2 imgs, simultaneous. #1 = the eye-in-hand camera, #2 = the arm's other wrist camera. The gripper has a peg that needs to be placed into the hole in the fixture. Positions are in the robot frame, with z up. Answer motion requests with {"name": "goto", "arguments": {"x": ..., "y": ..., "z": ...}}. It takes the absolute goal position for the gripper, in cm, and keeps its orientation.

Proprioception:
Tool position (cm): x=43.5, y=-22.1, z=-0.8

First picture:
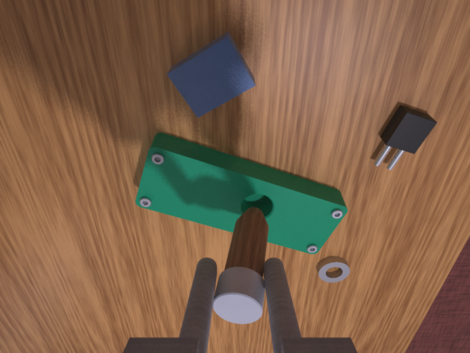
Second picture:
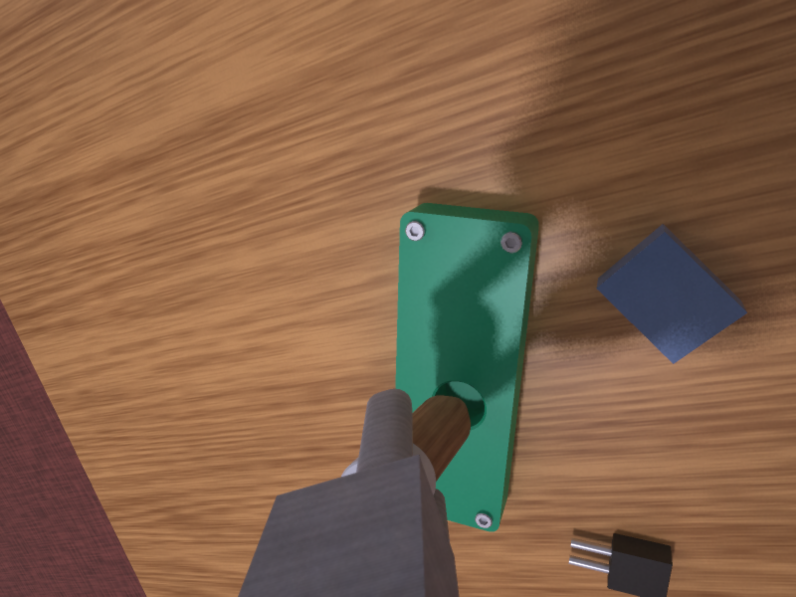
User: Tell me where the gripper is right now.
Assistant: x=43.5, y=-22.1, z=-0.8
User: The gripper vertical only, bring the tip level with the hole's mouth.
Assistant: {"name": "goto", "arguments": {"x": 43.5, "y": -22.1, "z": -1.4}}
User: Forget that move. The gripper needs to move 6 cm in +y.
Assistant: {"name": "goto", "arguments": {"x": 43.5, "y": -16.1, "z": -0.8}}
